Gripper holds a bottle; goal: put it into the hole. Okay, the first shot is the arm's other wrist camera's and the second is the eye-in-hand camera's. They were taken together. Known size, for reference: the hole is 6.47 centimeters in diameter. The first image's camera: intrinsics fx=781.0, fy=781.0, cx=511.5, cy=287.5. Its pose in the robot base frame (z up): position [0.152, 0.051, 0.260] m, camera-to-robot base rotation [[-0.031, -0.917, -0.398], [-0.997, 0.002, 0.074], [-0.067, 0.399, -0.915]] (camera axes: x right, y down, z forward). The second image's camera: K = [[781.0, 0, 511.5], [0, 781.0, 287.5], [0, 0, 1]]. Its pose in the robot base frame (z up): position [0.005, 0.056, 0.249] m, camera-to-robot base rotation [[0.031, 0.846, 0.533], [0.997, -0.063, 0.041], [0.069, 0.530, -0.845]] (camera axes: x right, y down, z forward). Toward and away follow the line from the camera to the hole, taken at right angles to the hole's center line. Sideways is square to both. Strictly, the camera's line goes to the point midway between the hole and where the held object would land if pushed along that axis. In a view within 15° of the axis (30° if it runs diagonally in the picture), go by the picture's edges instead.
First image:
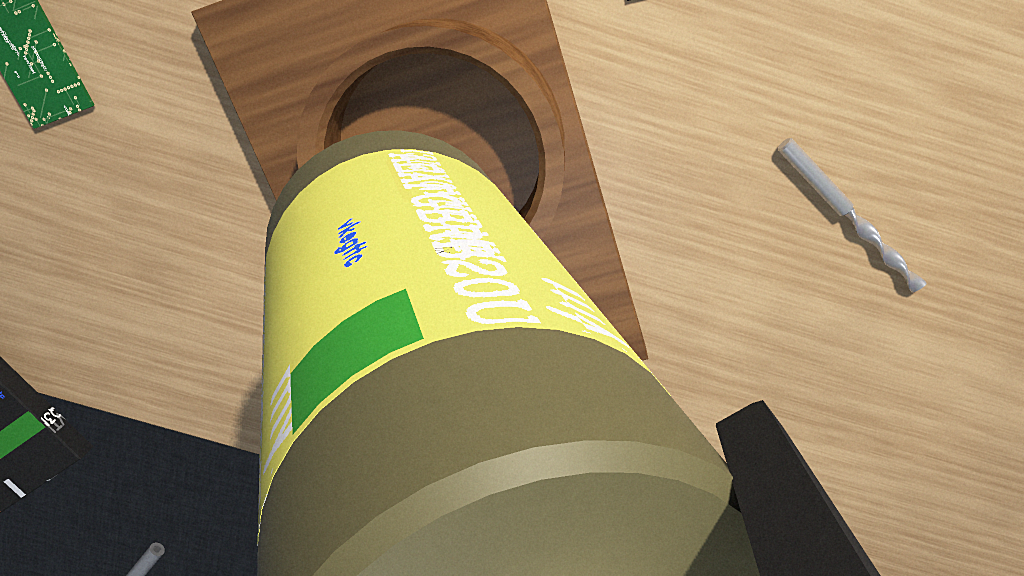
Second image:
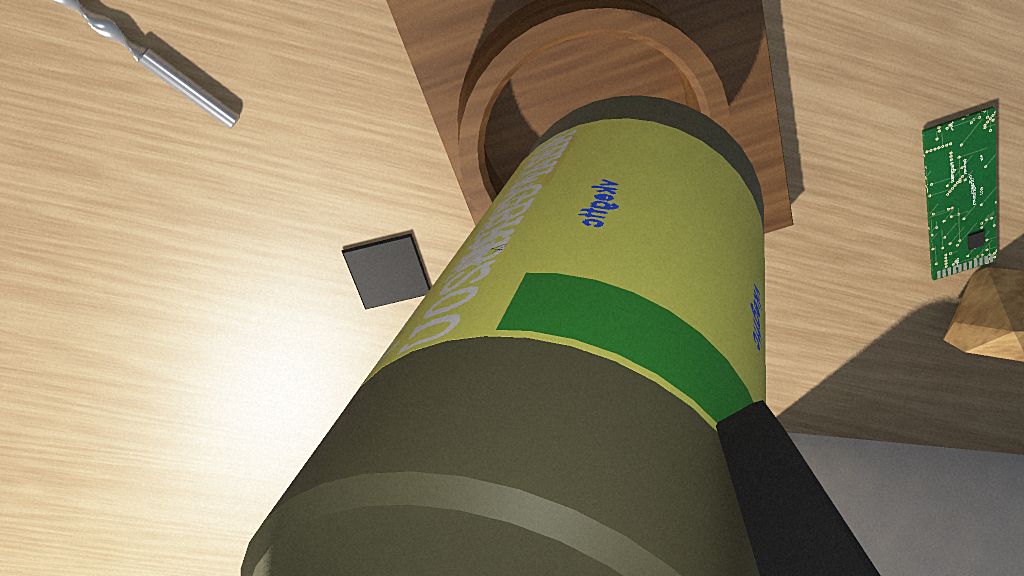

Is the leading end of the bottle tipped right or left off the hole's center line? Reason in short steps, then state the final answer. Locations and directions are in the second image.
Leading end at (635, 214)
50 mm back along its center line: (598, 328)
If it were straight, that would be at (692, 340)
The difference has a component of 81.4 px left
At about 5.67 px/mm, that's 81.4 / 5.67 = 14.4 mm
Its rear end leans asin(14.4 / 50) = 17° that way, so its leading end points right
=> right

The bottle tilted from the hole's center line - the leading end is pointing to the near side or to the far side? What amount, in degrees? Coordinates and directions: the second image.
10° to the far side

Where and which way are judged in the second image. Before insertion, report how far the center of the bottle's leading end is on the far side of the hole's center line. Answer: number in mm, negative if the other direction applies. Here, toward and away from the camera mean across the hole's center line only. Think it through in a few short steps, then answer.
The second image: leading end at (635, 214), hole at (594, 149)
The first image: leading end at (390, 247), hole at (429, 167)
Let g be the gap along the axis, d the offset away from the second image's camera, and s the offset to the right in the second image
s ≈ 2.9 mm
In the second image it looks 17.4 mm out along the axis: 0.41 g + 0.91 d - 0.01 s = 17.4
In the first image it looks 20.8 mm out along the axis: 0.3 g - 0.5 d + 0.81 s = 20.8
Solving: g = 53.4 mm, d = -4.9 mm
=> -4.9
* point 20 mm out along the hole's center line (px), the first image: (417, 186)
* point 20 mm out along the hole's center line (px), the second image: (606, 177)
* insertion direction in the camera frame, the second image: [-0.07, -0.53, 0.85]
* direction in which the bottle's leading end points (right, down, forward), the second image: [0.27, -0.49, 0.83]
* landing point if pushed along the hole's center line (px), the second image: (598, 131)
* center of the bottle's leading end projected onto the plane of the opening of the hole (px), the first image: (427, 184)
